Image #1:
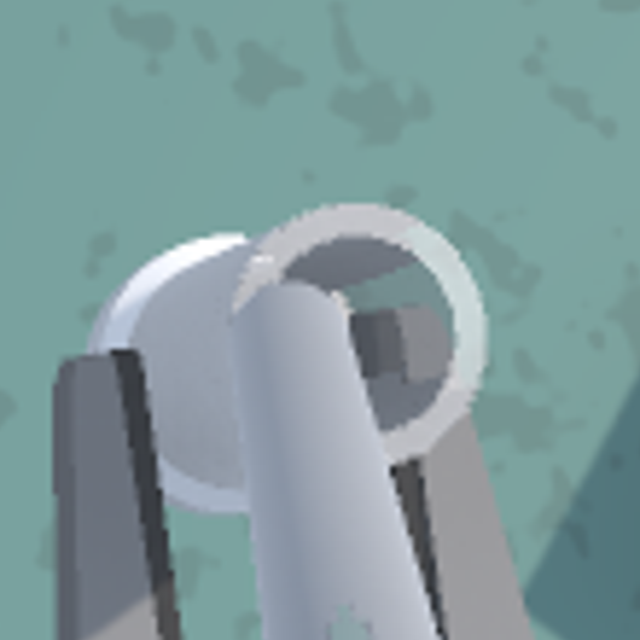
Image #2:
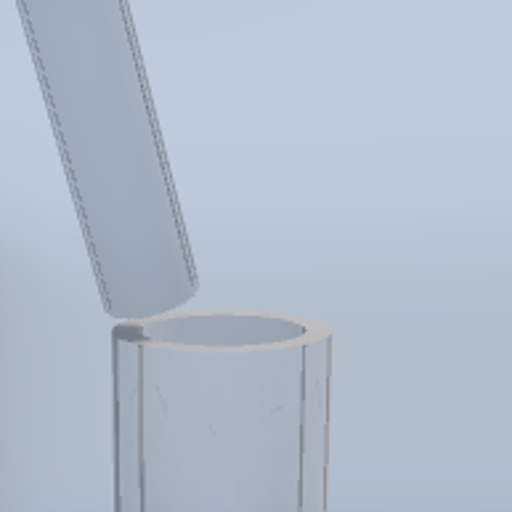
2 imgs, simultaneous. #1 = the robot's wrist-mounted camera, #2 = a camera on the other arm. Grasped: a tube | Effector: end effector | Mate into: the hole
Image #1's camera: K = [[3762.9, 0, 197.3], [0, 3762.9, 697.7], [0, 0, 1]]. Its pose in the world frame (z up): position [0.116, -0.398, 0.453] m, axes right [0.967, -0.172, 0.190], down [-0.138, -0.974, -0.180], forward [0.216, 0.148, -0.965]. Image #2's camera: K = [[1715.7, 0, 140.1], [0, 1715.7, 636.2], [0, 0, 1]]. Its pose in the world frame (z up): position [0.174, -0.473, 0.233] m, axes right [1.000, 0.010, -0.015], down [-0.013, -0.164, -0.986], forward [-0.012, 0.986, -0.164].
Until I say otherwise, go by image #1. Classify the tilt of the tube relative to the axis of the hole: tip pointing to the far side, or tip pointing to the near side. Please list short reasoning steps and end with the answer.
Tip at (288, 340)
50 mm back along its center line: (326, 524)
If it were straight, that would be at (549, 256)
The difference has a component of 274.3 px to the near side
At about 19.96 px/mm, that's 274.3 / 19.96 = 13.7 mm
Its tail end leans asin(13.7 / 50) = 16° that way, so its tip points to the far side
Final answer: far side
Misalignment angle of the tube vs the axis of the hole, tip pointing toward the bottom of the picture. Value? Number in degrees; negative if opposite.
-10
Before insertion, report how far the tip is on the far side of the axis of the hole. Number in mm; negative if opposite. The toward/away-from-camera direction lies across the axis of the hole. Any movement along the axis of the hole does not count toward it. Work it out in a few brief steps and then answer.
Image #1: tip at (288, 340), hole at (359, 336)
Image #2: tip at (151, 295), hole at (222, 329)
Let g be the gap along the axis, d the offset away from image #1's camera, and s the offset downward in image #1
s ≈ -1.1 mm
In image #1 it looks -4.2 mm out along the axis: 0.28 g + 0.96 d + 0.01 s = -4.2
In image #2 it looks 2.5 mm out along the axis: 0.98 g + 0.04 d - 0.18 s = 2.5
Solving: g = 2.6 mm, d = -5.1 mm
Final answer: -5.1
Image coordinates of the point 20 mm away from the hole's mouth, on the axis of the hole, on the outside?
(454, 307)
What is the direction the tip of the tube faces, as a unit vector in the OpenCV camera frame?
[-0.01, -0.27, 0.96]
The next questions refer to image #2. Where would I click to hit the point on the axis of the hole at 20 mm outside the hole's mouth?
(224, 45)
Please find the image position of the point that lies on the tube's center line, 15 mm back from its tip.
(98, 98)
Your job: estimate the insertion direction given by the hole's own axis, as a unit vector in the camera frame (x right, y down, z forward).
[0.01, 0.94, 0.35]
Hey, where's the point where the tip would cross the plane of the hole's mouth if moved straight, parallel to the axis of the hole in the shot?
(151, 329)
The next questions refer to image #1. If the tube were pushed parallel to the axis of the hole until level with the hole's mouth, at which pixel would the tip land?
(277, 343)
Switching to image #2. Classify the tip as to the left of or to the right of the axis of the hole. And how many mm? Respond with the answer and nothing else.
5.2 mm left
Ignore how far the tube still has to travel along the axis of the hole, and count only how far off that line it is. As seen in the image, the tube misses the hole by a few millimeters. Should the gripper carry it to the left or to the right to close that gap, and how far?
To the right, 5.2 mm
